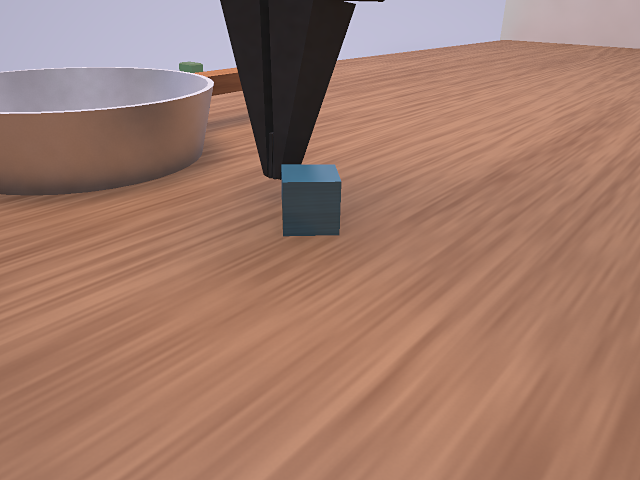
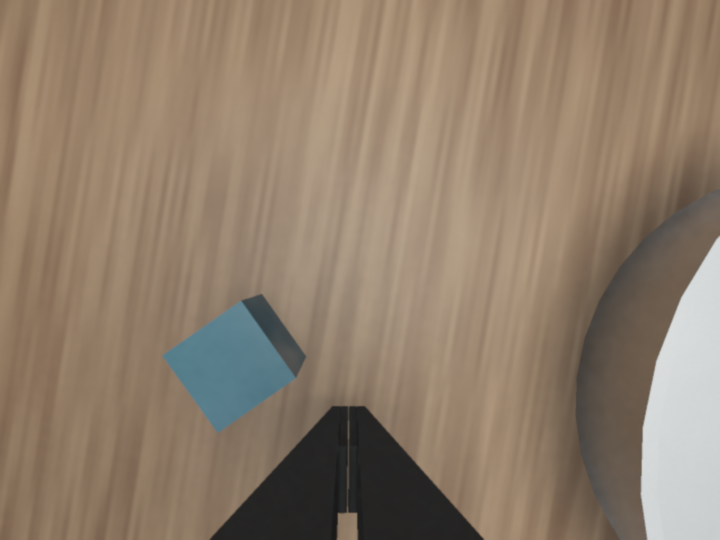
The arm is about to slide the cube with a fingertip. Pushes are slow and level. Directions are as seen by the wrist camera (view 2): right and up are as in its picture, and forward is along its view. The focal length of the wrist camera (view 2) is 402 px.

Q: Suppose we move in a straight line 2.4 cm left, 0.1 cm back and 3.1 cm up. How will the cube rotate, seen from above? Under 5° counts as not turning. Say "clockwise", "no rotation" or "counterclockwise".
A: counterclockwise

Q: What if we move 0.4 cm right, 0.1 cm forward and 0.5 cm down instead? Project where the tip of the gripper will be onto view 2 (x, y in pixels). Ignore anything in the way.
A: (361, 447)
